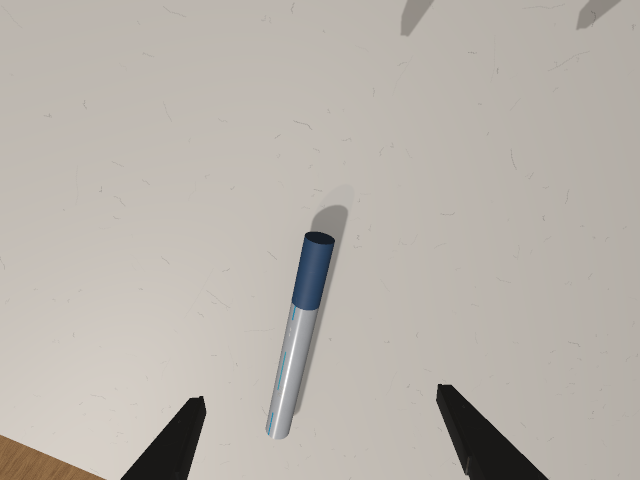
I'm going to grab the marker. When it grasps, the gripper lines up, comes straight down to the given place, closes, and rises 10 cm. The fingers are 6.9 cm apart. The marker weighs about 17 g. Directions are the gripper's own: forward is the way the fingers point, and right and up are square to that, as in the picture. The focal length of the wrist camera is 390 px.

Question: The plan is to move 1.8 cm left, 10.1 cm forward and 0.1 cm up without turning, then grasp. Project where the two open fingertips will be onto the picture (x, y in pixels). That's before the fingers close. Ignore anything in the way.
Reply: (216, 255) and (345, 249)

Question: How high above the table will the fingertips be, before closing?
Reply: 0.7 cm

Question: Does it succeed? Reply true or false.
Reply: true

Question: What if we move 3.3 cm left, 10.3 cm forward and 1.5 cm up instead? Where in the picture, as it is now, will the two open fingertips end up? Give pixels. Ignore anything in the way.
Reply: (183, 230) and (315, 224)

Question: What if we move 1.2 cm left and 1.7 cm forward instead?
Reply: (182, 366) and (386, 356)
